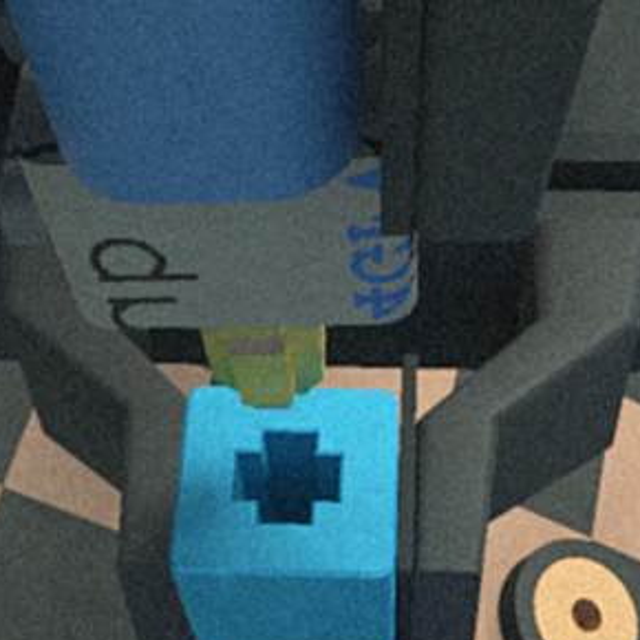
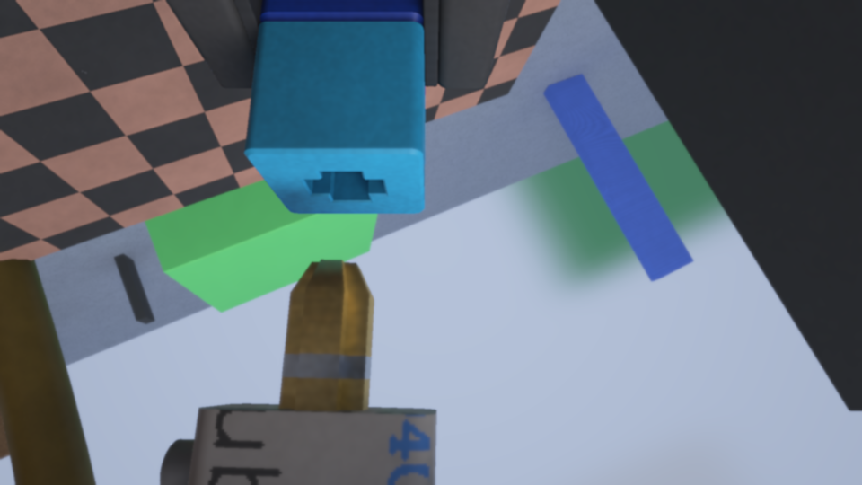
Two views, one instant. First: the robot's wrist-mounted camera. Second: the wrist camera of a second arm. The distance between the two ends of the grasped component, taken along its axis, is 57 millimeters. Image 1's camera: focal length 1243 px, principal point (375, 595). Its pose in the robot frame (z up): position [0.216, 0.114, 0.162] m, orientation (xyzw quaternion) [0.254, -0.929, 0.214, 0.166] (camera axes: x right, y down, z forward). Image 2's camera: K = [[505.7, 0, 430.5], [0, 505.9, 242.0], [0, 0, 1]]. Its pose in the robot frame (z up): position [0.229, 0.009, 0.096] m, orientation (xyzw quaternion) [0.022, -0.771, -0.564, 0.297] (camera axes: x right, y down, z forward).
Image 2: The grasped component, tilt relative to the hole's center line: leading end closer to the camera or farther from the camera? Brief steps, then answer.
Leading end at (336, 264)
10 mm back along its center line: (328, 362)
If it were straight, that would be at (330, 361)
The difference has a component of 0.2 px farther from the camera
At about 0.61 px/mm, that's 0.2 / 0.61 = 0.3 mm
Its tail end leans asin(0.3 / 10) = 2° that way, so its leading end points closer to the camera
Answer: Closer

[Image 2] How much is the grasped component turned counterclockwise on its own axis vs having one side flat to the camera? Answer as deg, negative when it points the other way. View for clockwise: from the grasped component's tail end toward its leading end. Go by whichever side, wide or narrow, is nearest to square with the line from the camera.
13

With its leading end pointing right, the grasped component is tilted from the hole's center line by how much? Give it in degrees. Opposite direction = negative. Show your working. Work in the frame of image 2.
Leading end at (336, 264)
10 mm back along its center line: (328, 362)
If it were straight, that would be at (330, 361)
The difference has a component of 2.0 px left
At about 10.2 px/mm, that's 2.0 / 10.2 = 0.2 mm
Its tail end leans asin(0.2 / 10) = 1° that way, so its leading end points right
Answer: 1

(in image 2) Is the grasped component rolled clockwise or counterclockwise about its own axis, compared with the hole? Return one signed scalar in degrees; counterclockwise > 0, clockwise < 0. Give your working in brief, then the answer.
Across its leading end, its midline runs from (314, 264) to (358, 264)
Matched to the hole, that would run from (314, 263) to (358, 265)
So it's rolled about 2° counterclockwise
Answer: 2

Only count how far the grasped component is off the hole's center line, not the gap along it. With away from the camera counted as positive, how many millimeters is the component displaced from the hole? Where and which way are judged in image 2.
-2.2 mm

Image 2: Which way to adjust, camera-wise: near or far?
Far.
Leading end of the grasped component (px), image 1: (275, 383)
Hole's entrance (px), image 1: (286, 475)
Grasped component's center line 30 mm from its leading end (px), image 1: (211, 68)
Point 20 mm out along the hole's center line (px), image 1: (262, 321)
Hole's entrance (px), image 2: (345, 188)
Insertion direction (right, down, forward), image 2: [0.00, -0.96, 0.29]
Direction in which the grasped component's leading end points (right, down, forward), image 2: [0.03, -0.97, 0.26]
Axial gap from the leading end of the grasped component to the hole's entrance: 9.6 mm
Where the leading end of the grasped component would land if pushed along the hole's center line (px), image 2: (340, 179)
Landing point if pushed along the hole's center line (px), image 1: (285, 451)
